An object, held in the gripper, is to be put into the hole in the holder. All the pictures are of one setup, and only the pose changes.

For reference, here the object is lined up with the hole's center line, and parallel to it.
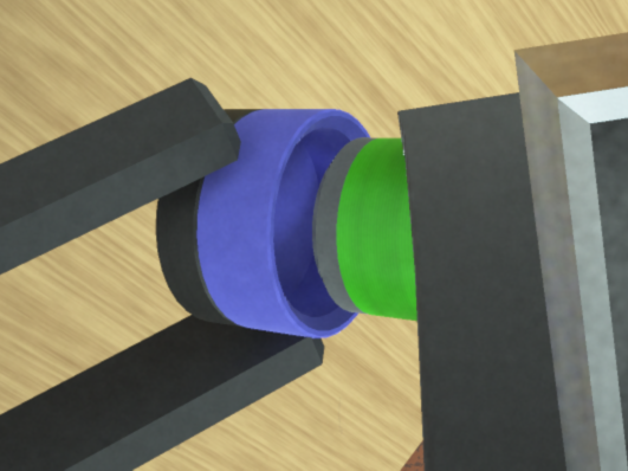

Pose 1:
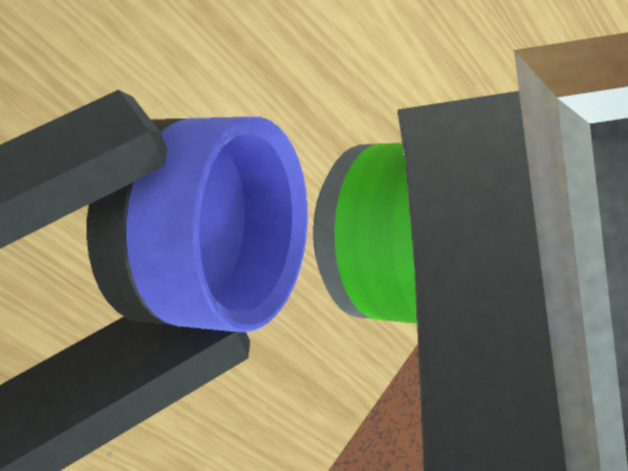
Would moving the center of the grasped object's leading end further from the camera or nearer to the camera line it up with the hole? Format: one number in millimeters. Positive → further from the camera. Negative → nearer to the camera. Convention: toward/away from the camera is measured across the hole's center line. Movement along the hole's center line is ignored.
1
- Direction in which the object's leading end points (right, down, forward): [-0.82, 0.09, 0.57]
